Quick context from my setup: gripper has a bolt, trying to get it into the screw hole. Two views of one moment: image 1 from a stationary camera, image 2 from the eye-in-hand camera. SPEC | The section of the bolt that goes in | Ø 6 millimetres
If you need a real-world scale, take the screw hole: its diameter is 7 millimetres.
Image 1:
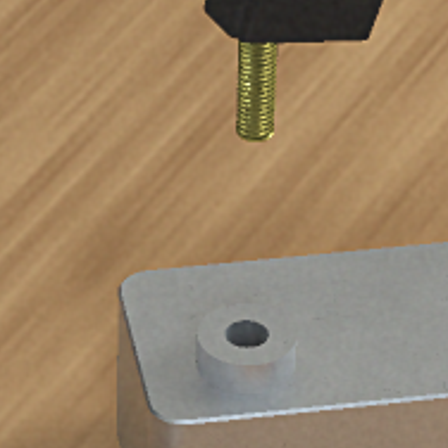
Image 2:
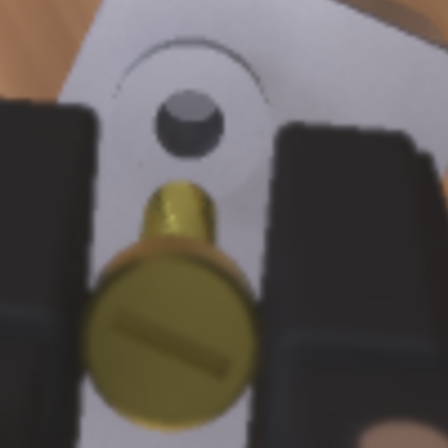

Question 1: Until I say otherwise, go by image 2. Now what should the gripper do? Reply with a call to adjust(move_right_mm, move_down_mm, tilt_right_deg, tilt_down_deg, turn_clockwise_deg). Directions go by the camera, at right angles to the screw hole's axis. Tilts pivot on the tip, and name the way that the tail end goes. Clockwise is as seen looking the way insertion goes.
adjust(0.2, -0.1, 0, 0, 0)
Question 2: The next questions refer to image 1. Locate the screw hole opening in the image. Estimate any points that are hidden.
(246, 334)
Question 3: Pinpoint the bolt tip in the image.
(255, 132)
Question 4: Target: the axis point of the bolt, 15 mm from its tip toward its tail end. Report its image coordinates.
(257, 52)
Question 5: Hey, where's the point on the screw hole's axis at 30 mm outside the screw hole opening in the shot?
(252, 183)
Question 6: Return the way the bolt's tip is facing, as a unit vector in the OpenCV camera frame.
[-0.05, 0.81, 0.59]
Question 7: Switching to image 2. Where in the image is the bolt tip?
(180, 215)
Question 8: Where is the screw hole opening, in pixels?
(189, 125)
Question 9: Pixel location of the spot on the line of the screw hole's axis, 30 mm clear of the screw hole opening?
(184, 188)
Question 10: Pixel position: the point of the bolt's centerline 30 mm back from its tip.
(172, 319)
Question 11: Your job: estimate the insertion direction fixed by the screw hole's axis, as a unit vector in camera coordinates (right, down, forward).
[0.02, 0.00, 1.00]
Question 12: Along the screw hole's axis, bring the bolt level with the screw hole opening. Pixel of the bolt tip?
(187, 125)
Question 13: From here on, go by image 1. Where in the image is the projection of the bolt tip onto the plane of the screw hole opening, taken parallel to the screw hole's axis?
(247, 334)
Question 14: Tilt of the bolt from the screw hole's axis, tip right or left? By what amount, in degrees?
0 deg
